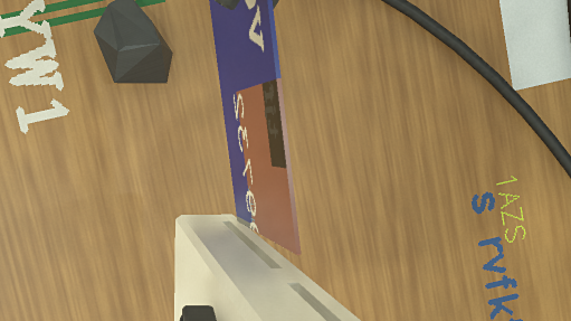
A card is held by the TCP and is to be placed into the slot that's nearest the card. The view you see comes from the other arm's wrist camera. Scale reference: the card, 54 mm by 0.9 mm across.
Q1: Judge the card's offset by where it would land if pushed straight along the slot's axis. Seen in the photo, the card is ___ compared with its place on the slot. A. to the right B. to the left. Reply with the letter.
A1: A
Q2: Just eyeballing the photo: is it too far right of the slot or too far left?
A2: It's too far right.
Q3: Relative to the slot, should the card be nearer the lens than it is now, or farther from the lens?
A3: Farther
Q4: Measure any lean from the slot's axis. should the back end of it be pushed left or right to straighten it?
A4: right
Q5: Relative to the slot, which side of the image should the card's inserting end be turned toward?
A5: Left
